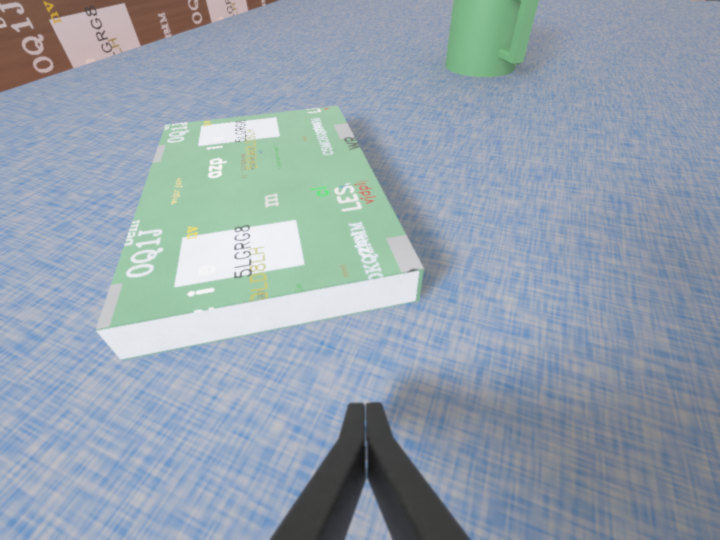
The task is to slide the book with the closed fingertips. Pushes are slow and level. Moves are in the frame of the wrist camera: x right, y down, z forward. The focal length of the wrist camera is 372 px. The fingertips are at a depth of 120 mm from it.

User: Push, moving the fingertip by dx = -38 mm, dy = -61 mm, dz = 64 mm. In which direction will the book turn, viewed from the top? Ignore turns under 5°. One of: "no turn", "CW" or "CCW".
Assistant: no turn

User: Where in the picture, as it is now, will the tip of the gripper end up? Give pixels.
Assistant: (286, 245)

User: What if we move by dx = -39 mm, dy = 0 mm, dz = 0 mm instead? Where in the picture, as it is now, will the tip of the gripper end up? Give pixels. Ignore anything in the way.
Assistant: (243, 422)
